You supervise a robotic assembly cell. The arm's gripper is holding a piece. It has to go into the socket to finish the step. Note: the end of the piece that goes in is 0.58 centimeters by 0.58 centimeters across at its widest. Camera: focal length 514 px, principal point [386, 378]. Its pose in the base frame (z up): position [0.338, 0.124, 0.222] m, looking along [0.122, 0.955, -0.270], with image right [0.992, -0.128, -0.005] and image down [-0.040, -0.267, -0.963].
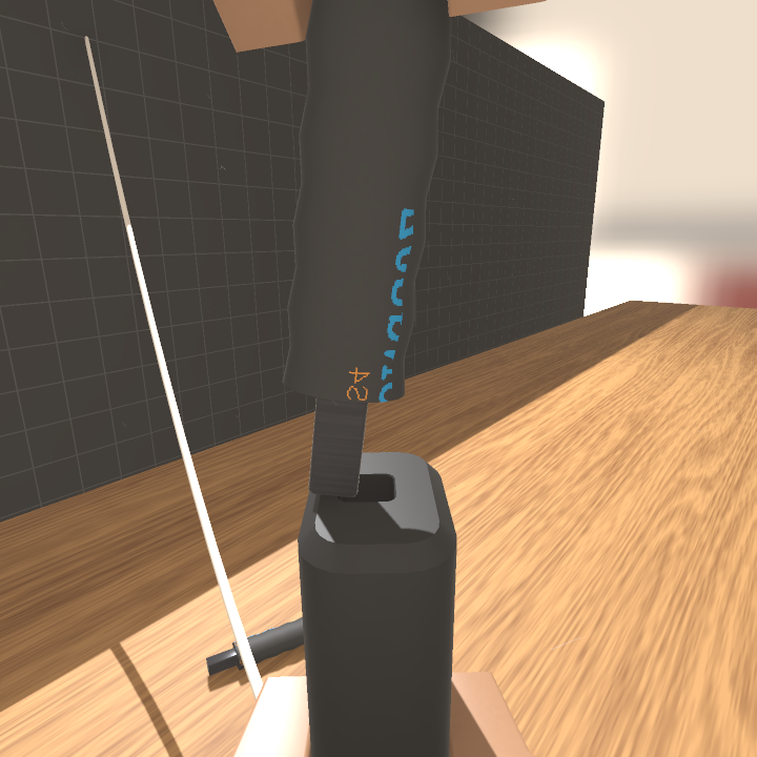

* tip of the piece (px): [334, 484]
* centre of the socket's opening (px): [367, 487]
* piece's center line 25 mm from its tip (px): [355, 276]
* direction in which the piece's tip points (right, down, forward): [-0.12, 0.95, 0.28]

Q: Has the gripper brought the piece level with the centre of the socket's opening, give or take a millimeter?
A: yes
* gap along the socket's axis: 1 mm
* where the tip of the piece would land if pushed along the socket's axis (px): [334, 488]

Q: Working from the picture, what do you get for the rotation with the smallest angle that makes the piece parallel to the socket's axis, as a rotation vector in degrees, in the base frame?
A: [-1, -7, 0]

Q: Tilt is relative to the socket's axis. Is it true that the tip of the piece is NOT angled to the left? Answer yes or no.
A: no

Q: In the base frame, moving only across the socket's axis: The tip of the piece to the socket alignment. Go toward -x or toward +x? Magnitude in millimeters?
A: 4 mm +x

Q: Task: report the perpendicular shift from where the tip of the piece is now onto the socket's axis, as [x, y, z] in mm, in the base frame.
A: [4.0, -0.4, 0.0]
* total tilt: 7.3°
